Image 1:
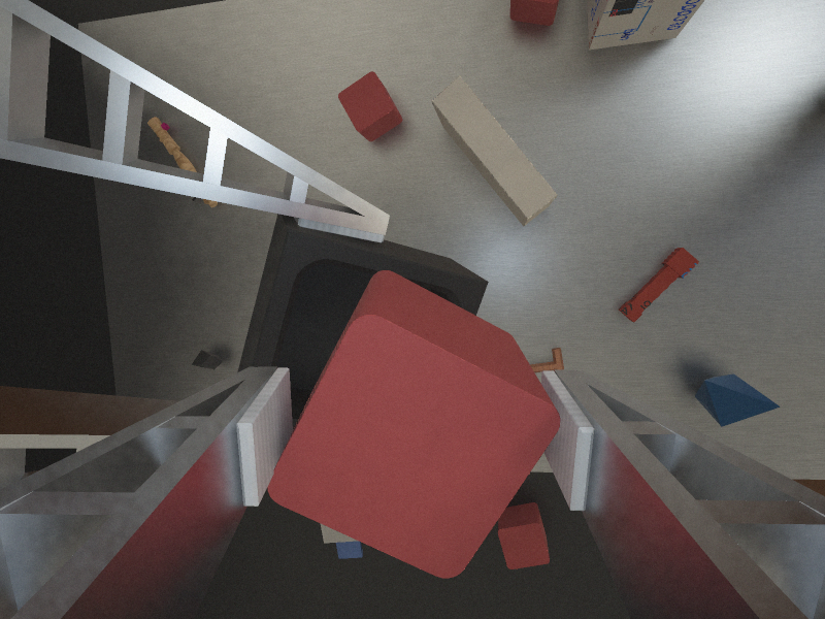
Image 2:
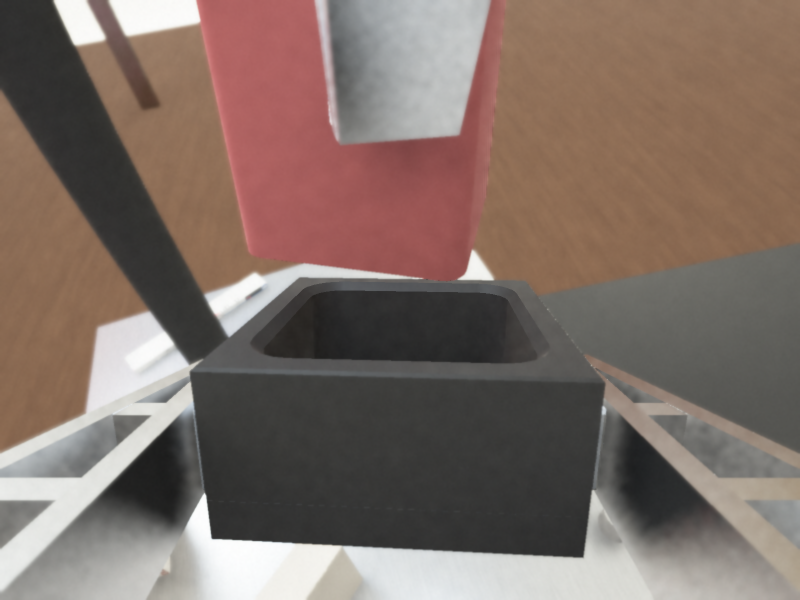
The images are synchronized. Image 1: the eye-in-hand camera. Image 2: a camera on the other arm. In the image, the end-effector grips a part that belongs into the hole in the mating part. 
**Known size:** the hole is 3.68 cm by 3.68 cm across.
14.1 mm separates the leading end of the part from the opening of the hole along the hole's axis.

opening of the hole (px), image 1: (365, 356)
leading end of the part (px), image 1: (412, 370)
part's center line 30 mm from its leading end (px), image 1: (410, 447)
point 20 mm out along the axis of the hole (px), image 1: (390, 400)
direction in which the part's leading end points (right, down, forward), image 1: [0.01, -0.25, 0.97]
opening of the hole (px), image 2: (403, 312)
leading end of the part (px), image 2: (378, 218)
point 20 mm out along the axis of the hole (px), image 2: (404, 183)
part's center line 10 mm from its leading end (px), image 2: (376, 158)
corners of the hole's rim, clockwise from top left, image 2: (316, 282), (504, 285), (547, 359), (249, 352)
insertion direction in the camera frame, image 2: [0.00, 0.96, 0.27]
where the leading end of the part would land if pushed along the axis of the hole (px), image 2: (380, 302)
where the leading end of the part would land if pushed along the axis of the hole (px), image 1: (393, 343)

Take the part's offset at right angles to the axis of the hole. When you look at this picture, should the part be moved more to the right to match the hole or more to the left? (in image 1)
left

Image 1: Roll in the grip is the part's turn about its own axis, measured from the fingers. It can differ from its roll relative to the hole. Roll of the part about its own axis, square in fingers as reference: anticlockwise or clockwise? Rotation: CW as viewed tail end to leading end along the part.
clockwise

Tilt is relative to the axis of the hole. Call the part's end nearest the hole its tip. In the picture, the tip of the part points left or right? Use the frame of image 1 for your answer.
right

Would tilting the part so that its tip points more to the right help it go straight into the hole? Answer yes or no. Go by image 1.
no

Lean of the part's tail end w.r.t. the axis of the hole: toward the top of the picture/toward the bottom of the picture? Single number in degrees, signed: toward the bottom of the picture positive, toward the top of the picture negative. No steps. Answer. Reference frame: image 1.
-5

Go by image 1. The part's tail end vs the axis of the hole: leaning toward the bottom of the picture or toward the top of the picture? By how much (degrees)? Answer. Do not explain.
up, 5°

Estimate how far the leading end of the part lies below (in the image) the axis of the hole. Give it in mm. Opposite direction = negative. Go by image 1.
-2.4

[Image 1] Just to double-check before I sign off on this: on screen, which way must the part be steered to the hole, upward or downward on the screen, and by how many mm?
Downward, 2.4 mm

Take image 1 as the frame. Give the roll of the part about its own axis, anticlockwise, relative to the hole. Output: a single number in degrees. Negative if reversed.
-10

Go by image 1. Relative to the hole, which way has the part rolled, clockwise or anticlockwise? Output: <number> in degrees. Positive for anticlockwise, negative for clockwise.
-10

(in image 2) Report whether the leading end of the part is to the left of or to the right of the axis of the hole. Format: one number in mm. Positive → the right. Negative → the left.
-3.9
